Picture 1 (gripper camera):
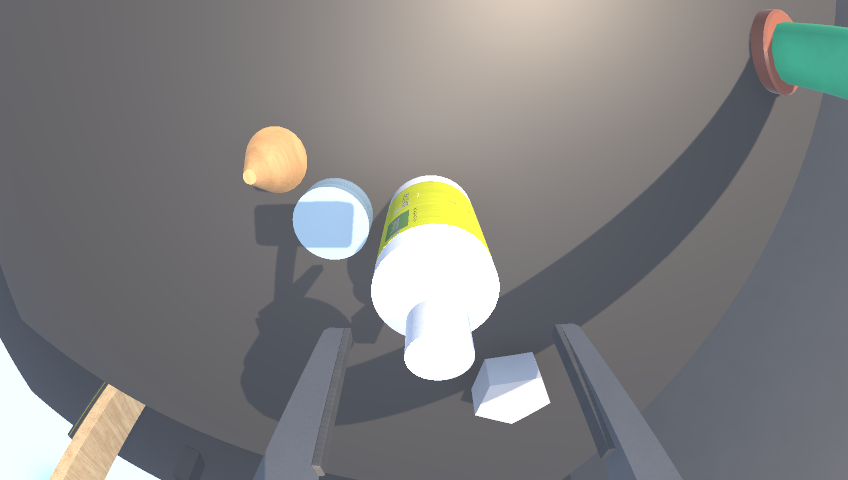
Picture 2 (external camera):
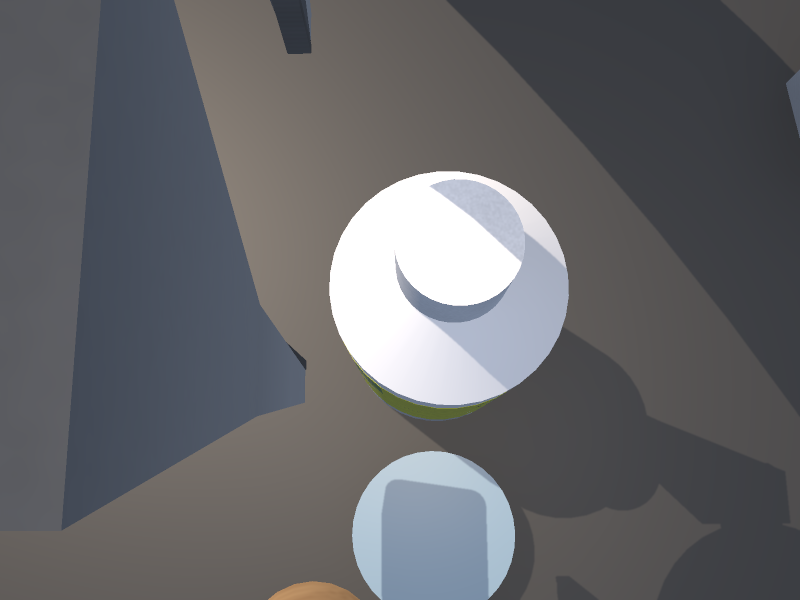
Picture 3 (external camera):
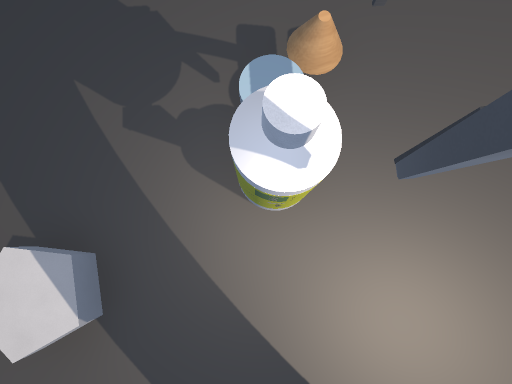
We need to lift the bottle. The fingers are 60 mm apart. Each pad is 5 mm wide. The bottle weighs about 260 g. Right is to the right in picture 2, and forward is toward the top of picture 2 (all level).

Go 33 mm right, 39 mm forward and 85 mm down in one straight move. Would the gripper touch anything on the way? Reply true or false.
true
